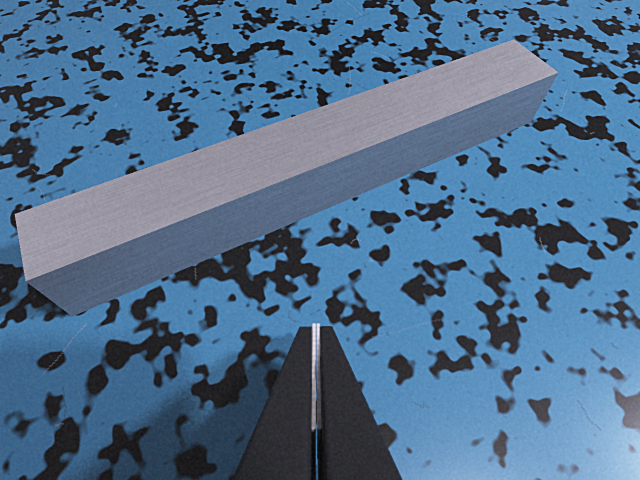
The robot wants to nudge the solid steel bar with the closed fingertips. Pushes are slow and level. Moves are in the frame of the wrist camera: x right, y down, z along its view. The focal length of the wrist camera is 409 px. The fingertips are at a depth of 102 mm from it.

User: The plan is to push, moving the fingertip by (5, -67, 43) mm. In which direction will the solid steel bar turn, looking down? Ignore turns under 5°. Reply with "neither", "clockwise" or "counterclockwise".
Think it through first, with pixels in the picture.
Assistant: The push goes from (316, 347) to (330, 125).
In the picture, it goes mostly up.
The center of mass is at (323, 159).
The push's line passes through the center of mass.
Pushing up, through the center of mass, slides it with almost no turn.
Answer: neither
